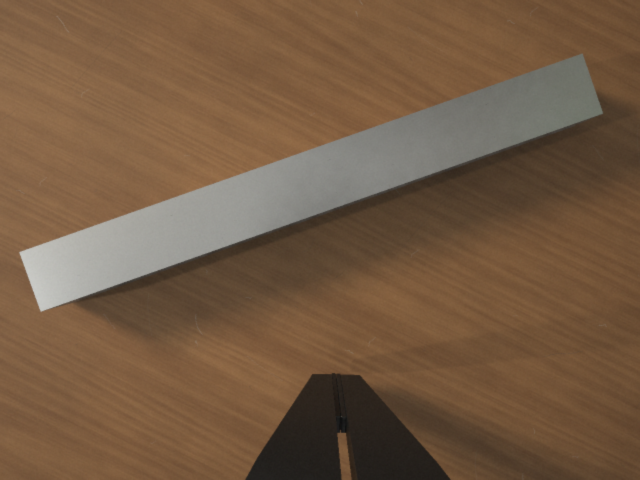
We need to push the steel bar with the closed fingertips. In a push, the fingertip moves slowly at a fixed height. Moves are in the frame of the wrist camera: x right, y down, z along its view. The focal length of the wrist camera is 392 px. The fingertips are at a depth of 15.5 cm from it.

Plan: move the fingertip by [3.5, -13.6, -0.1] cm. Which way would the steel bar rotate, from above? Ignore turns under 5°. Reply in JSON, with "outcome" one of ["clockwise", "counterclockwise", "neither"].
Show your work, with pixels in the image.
The push goes from [335, 379] to [426, 33].
In the image, it goes mostly up.
The center of mass is at [311, 186].
The push's line passes right of the center of mass.
Pushing up, right of the center of mass, turns it counterclockwise.
Answer: {"outcome": "counterclockwise"}
